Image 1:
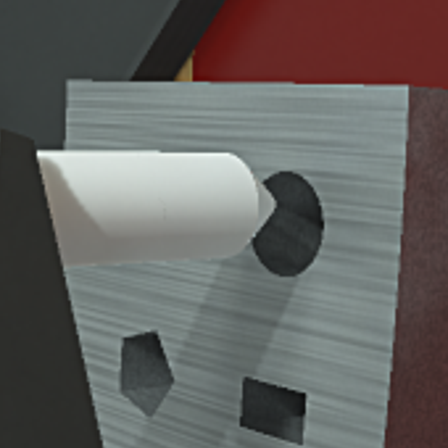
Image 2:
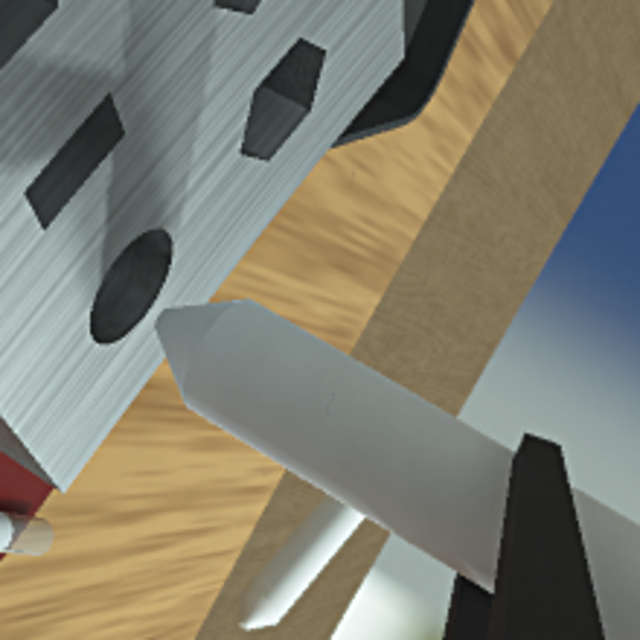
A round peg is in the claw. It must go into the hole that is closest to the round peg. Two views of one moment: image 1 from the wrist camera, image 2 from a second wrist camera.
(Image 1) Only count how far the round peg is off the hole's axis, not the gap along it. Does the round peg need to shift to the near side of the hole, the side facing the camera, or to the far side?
far
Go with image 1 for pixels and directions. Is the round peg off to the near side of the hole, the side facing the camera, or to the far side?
near
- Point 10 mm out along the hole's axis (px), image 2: [189, 322]
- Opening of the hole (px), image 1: [285, 224]
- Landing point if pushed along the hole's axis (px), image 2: [134, 302]
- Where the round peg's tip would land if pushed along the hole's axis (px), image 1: [289, 204]
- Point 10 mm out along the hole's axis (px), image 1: [242, 225]
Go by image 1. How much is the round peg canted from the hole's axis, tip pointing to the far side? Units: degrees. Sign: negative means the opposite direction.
-0.4
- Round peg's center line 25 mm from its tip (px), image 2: [311, 408]
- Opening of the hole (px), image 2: [132, 287]
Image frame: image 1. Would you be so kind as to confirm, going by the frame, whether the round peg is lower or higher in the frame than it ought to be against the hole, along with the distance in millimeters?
Higher, 3 mm
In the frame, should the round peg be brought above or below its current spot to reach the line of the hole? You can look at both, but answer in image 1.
Below
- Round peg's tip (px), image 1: [267, 204]
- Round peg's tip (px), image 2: [162, 319]
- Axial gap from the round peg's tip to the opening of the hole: 5 mm
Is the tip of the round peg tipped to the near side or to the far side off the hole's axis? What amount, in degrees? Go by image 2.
0.5 deg to the far side
